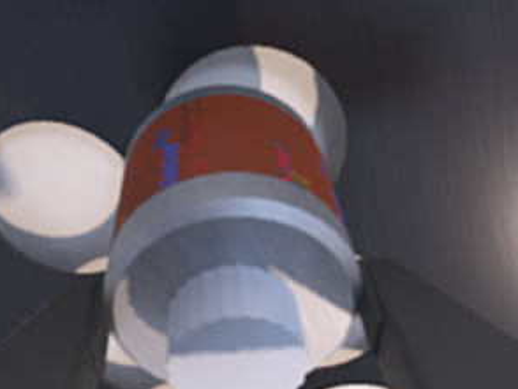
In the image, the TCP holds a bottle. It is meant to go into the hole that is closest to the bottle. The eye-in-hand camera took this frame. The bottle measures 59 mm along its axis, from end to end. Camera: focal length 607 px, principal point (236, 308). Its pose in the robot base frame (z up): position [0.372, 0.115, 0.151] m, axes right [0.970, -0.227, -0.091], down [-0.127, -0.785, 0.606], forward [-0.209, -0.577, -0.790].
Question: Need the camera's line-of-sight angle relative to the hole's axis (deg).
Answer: 22.9
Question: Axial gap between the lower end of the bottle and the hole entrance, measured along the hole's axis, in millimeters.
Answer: 12.3 mm
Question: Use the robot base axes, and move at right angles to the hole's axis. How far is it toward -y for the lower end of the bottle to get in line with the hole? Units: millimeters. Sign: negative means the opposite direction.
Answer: -1.3
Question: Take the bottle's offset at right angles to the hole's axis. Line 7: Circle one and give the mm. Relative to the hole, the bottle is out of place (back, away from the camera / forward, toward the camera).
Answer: Back, away from the camera, 3.6 mm
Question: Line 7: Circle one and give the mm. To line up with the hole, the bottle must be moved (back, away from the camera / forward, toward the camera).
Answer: Forward, toward the camera, 3.6 mm
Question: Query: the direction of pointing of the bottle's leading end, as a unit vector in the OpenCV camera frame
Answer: [-0.05, -0.67, 0.74]
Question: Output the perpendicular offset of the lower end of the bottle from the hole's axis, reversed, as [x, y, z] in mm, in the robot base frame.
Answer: [5.7, 1.3, 0.0]
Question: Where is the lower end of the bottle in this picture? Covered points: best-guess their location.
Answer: (224, 177)
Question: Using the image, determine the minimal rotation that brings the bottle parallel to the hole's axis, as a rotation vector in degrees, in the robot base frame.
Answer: [-6, -7, 0]
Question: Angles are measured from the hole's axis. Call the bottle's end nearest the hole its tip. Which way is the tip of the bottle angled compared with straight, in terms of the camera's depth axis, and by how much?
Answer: Toward the camera, 2.7°
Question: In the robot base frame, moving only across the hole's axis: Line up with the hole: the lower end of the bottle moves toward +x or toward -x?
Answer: +x
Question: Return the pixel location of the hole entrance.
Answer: (251, 146)
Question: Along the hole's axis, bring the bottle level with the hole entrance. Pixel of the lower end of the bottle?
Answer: (229, 155)
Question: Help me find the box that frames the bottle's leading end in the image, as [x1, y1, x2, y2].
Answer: [135, 90, 312, 249]
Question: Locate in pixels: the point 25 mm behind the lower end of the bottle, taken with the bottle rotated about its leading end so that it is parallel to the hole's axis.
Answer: (210, 233)
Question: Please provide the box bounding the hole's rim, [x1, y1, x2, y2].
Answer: [157, 46, 346, 229]
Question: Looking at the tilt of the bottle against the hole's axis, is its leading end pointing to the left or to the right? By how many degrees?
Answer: 8.8° left
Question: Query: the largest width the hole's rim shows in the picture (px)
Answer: 191
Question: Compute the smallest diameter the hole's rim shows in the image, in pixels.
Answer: 181
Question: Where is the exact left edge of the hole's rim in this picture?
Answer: (157, 125)
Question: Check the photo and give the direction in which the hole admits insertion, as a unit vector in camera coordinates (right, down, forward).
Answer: [0.09, -0.61, 0.79]
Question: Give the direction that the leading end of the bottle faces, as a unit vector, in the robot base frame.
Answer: [-0.12, 0.11, -0.99]
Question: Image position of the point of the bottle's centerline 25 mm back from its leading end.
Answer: (228, 241)
